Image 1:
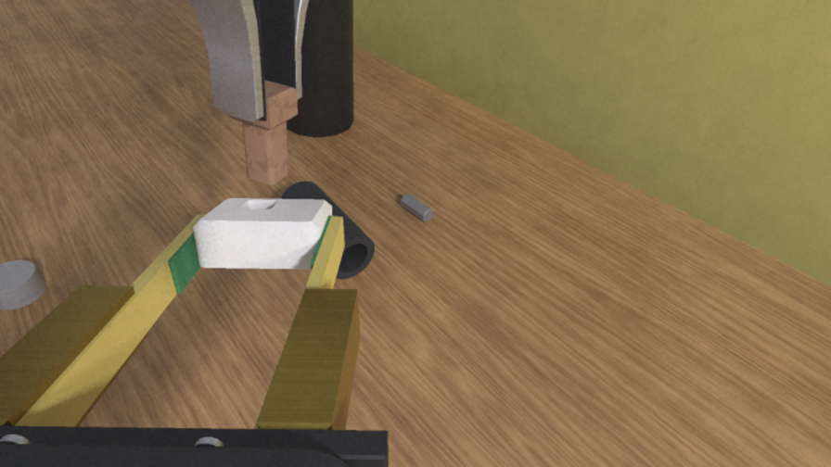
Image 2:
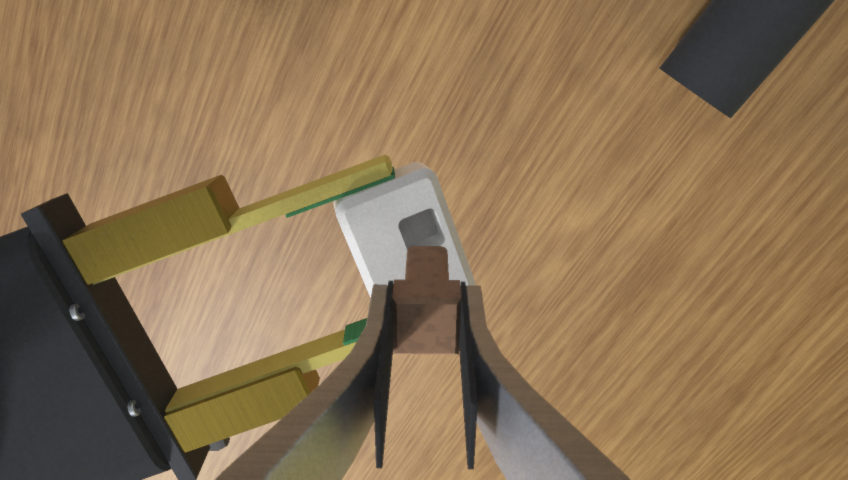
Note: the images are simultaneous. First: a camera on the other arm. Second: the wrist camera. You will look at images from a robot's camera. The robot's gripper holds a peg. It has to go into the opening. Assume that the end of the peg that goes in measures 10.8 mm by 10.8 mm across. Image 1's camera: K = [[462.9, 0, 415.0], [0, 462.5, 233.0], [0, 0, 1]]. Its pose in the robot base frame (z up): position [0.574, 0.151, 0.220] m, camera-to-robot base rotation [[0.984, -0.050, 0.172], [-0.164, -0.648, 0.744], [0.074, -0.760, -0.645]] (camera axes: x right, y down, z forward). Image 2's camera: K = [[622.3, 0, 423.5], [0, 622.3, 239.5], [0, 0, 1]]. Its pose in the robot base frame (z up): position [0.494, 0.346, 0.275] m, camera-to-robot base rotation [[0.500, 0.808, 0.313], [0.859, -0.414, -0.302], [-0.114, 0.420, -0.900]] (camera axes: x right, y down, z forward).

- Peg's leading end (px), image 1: (268, 175)
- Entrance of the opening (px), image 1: (259, 204)
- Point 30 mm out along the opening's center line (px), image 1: (249, 120)
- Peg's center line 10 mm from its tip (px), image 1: (266, 149)
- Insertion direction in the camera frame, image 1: [-0.01, 0.93, 0.36]
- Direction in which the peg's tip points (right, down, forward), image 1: [-0.12, 0.81, 0.57]
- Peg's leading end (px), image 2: (427, 263)
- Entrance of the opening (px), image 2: (422, 232)
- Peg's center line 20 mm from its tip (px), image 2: (426, 302)
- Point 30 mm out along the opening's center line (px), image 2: (444, 262)
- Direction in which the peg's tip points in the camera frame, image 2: [0.01, -0.44, 0.90]
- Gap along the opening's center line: 11.4 mm
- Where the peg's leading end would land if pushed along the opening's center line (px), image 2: (419, 251)
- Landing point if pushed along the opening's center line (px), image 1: (271, 206)
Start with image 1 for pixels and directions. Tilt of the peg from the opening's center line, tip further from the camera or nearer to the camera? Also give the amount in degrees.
15° further
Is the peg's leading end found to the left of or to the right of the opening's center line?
Right
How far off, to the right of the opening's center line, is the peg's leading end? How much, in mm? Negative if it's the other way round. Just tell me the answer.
4.1
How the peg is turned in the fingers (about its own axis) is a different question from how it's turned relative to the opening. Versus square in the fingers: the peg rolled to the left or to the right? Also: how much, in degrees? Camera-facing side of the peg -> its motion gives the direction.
0°
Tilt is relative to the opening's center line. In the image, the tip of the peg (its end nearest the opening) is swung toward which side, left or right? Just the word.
left
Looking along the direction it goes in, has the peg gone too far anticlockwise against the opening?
No
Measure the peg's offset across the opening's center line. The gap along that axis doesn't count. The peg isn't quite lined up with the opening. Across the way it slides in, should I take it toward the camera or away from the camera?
away
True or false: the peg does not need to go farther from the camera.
False
